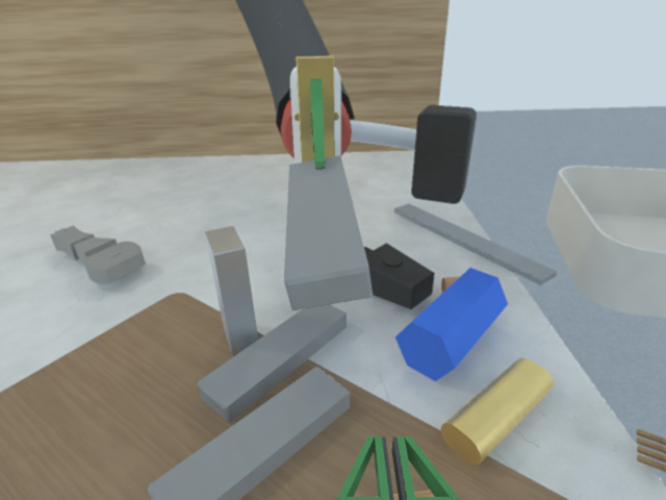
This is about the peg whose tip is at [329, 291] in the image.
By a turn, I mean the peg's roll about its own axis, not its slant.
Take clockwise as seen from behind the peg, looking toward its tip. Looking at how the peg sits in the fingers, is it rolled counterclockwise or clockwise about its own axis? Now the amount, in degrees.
clockwise, 9 deg
